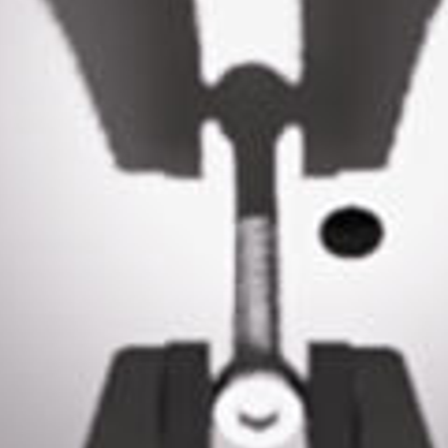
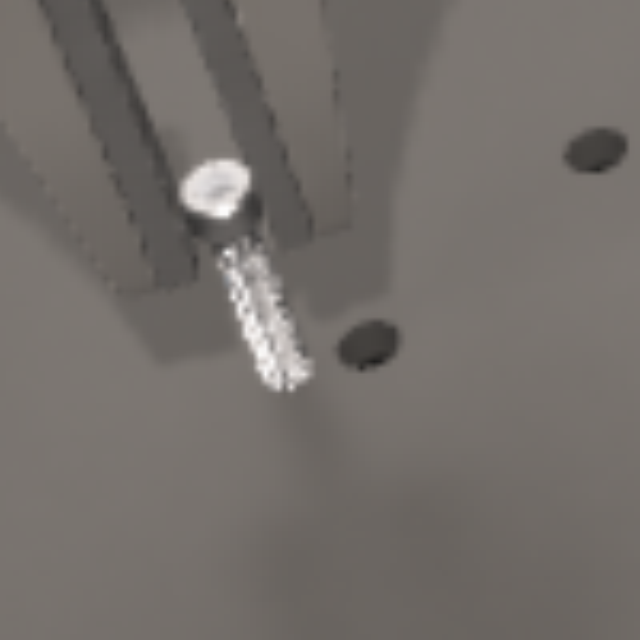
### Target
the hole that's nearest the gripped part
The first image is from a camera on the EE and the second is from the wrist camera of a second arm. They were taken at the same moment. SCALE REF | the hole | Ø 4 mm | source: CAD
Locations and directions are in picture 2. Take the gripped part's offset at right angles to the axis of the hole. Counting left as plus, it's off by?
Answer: 5.1 mm
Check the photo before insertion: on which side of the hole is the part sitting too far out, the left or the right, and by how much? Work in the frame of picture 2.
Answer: The left, 5.1 mm
